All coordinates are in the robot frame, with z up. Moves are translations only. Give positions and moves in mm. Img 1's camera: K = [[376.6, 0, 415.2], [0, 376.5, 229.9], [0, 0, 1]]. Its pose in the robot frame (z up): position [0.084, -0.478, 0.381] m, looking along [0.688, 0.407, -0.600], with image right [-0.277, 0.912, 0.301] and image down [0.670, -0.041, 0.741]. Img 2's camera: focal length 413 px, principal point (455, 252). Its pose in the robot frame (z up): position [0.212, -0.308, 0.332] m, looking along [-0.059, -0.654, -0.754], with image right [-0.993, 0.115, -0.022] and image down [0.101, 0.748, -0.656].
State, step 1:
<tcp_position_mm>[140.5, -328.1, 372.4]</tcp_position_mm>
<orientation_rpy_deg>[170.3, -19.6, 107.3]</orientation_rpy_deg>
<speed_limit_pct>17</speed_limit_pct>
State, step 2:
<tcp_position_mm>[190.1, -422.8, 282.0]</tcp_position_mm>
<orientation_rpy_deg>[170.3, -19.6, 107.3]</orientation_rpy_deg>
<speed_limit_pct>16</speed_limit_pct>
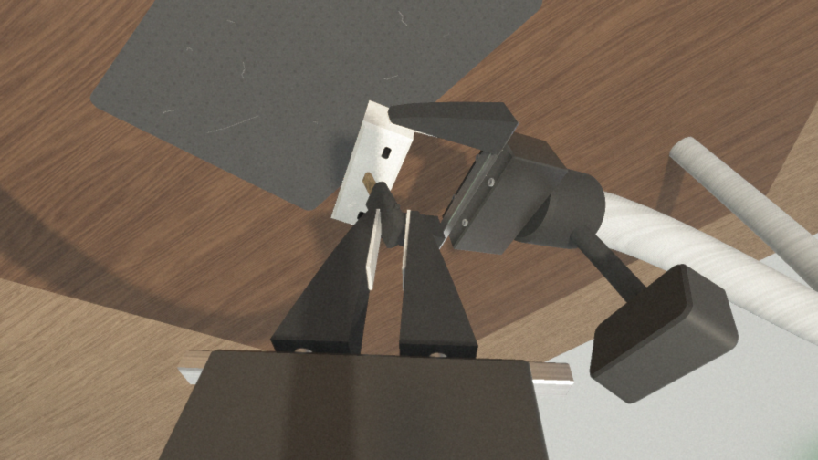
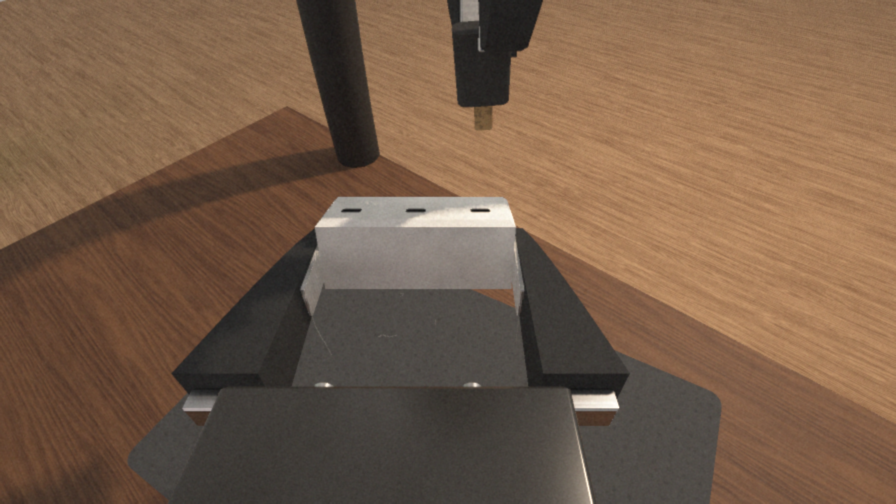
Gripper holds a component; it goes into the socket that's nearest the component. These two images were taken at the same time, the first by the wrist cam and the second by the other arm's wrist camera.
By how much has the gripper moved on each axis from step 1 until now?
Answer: [49.6, -94.7, -90.4]

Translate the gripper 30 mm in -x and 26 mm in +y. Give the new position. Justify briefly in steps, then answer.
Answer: Now at [190.1, -422.8, 282.0]
Move by [-30.0, 26.0, 0.0]
x: 190.1 - 30.0 = 160.1
y: -422.8 + 26.0 = -396.8
z: 282.0 + 0.0 = 282.0
Final answer: [160.1, -396.8, 282.0]

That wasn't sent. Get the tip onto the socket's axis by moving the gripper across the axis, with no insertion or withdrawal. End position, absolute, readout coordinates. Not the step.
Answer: [191.5, -416.4, 284.6]
